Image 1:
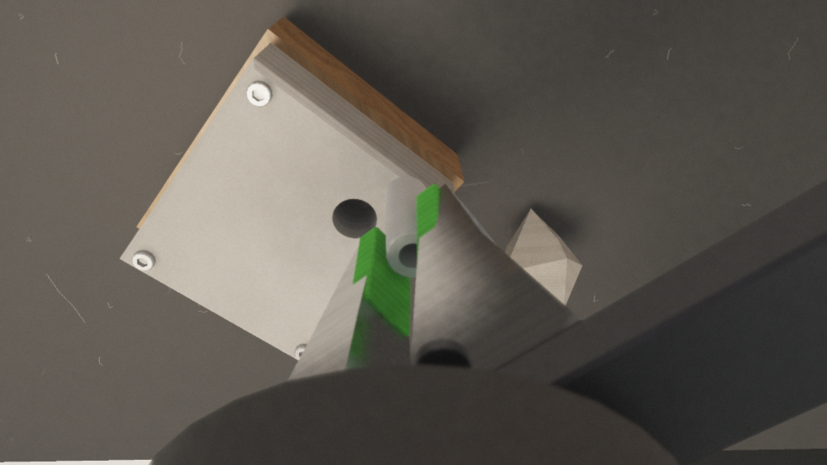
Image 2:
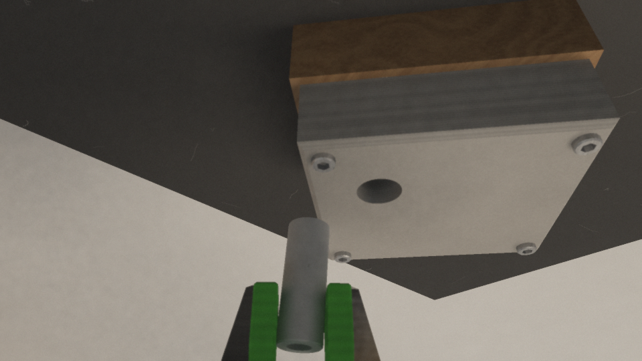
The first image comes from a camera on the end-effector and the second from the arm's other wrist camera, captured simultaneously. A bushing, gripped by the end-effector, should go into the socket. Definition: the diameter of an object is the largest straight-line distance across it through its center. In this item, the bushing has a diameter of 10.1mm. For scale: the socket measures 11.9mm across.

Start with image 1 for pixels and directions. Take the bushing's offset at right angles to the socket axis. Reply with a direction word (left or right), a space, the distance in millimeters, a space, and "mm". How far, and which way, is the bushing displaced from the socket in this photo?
right 12.3 mm

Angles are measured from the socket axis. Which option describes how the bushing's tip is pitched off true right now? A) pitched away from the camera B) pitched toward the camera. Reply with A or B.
A

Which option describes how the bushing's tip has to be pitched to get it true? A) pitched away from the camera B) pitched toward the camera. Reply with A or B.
B

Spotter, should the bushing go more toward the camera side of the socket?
No

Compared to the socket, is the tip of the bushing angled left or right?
Left.
